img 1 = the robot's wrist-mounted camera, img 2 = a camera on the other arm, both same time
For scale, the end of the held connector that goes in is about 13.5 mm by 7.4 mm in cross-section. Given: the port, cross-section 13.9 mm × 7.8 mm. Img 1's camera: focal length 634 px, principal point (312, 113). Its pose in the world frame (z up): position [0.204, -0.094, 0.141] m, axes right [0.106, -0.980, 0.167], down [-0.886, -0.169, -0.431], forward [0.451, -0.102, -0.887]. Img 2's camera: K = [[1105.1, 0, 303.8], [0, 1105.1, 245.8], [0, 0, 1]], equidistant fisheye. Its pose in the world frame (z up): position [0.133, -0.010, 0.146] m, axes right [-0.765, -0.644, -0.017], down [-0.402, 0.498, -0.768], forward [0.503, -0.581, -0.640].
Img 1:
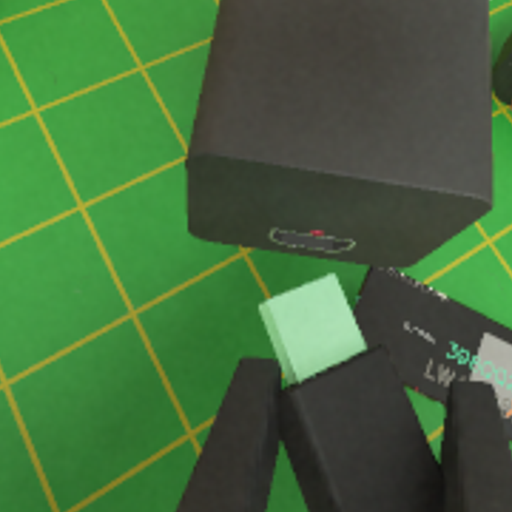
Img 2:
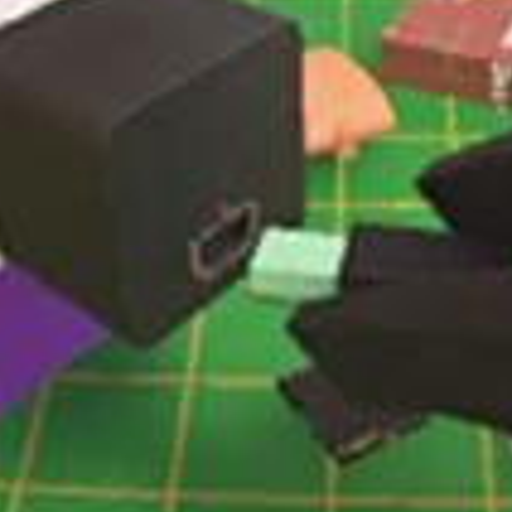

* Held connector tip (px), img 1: (293, 290)
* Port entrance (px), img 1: (310, 241)
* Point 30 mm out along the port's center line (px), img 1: (290, 425)
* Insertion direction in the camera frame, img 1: [0.11, -0.89, 0.45]
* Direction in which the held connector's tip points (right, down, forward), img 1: [-0.40, -0.86, 0.32]
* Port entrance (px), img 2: (225, 241)
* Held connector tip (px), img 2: (257, 267)
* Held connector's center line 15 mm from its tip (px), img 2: (350, 278)
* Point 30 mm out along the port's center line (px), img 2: (368, 320)
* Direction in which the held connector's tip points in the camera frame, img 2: [-0.98, -0.12, 0.13]
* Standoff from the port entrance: 9 mm
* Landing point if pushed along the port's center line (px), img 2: (216, 244)
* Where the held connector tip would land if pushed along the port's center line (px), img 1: (299, 239)

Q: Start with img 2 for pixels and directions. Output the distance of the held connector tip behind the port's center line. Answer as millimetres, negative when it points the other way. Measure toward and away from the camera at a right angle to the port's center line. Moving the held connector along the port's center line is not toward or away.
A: -2

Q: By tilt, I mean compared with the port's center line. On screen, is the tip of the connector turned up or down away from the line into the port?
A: down

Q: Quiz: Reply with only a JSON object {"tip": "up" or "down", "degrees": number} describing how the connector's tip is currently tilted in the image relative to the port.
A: {"tip": "down", "degrees": 22}

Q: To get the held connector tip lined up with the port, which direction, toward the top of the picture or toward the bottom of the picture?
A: Up

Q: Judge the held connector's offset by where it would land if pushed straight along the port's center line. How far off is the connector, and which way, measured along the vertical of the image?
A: 1 mm toward the bottom

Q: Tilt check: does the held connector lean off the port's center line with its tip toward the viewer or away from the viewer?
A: Toward

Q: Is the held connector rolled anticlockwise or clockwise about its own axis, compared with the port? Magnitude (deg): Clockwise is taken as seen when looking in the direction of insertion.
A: 14° clockwise

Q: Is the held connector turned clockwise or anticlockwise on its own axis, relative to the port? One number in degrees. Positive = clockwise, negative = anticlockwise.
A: 14

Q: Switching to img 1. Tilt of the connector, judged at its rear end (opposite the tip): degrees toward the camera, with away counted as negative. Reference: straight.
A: -6°
